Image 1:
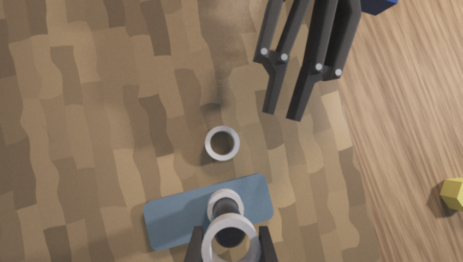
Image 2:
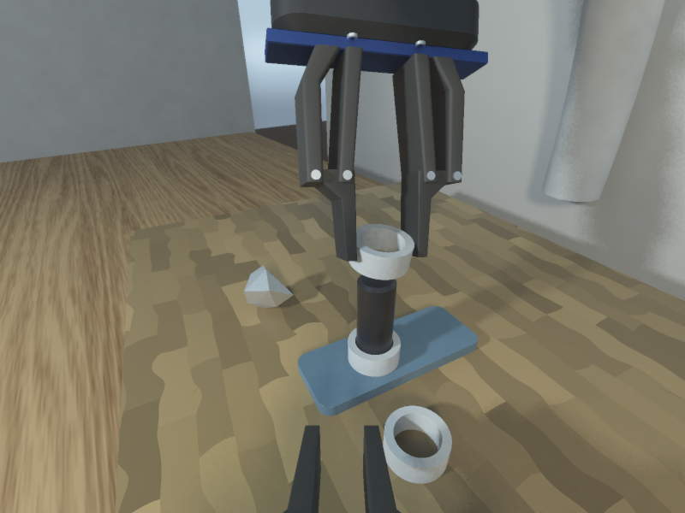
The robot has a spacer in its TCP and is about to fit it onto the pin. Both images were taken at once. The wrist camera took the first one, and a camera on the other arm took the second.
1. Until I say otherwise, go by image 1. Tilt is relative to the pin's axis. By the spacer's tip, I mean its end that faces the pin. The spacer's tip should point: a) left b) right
a
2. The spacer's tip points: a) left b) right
b
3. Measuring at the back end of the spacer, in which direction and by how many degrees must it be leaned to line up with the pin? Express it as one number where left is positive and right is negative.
-4°
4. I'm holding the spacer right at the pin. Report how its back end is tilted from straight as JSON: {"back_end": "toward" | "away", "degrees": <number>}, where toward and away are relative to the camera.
{"back_end": "toward", "degrees": 7}
